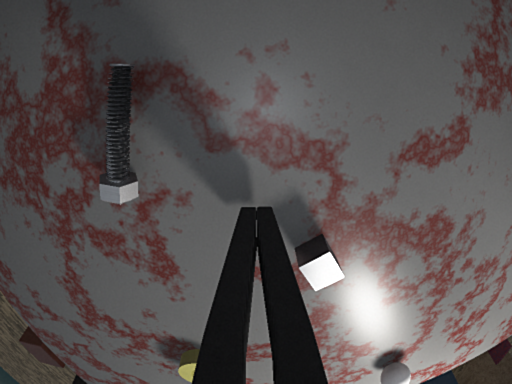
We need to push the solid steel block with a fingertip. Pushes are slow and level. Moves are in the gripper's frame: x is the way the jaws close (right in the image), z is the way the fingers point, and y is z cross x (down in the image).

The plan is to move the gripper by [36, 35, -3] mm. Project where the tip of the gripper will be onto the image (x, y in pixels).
[308, 262]

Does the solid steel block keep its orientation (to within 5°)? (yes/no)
no

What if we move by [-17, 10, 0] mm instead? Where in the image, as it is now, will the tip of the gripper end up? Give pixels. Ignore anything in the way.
[231, 233]

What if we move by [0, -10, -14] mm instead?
[256, 221]

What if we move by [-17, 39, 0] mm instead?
[233, 265]

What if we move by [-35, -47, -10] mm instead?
[187, 159]
